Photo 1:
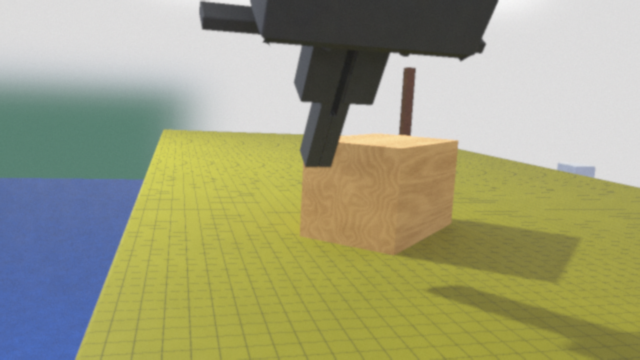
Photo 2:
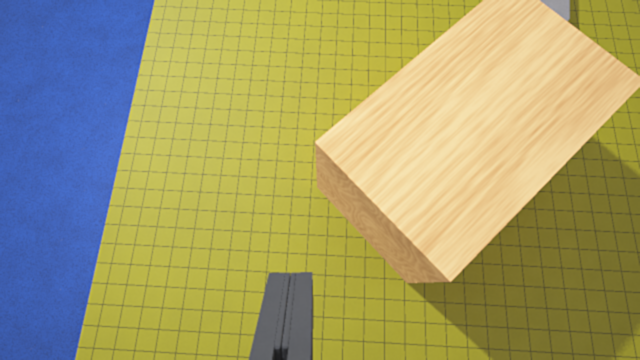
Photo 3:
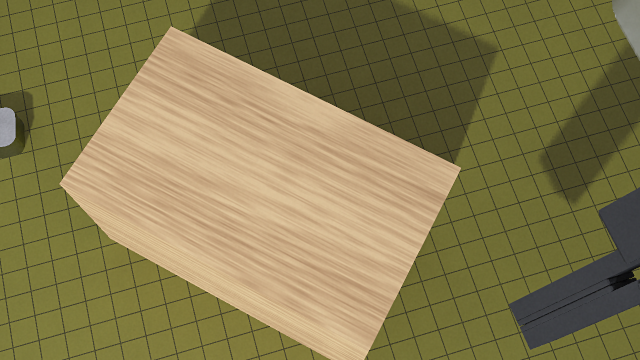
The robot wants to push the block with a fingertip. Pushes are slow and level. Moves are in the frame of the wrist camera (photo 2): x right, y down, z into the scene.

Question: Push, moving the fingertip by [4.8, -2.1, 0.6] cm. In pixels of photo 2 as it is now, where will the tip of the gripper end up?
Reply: [430, 224]

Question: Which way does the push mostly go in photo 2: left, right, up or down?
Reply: right

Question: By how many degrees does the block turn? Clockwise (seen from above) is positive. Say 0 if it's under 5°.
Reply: -9

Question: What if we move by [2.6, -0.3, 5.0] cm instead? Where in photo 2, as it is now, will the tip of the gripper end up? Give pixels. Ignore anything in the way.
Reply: [354, 252]

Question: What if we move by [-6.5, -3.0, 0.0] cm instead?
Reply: [97, 199]

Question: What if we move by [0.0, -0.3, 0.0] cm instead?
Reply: [291, 281]

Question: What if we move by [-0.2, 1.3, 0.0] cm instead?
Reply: [285, 327]
